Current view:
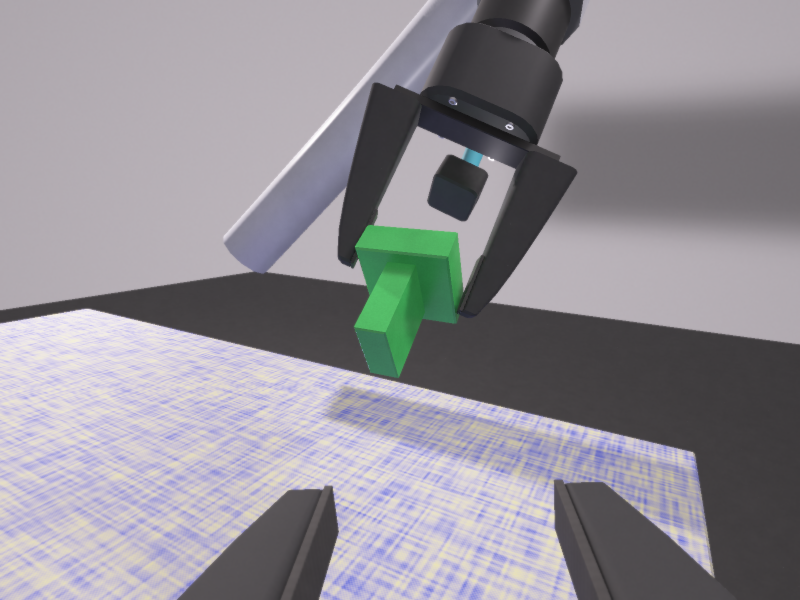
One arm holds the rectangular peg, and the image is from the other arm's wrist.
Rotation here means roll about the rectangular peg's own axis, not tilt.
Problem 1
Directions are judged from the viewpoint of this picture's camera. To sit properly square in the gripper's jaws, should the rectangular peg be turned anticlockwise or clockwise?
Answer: Clockwise

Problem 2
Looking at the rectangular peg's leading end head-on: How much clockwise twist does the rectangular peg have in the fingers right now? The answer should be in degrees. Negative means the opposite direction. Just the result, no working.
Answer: -25

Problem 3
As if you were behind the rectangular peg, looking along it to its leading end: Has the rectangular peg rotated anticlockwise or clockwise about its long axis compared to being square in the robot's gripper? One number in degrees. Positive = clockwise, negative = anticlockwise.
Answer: 25

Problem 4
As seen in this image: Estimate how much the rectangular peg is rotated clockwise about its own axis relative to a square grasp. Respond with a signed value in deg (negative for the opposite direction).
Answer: -25
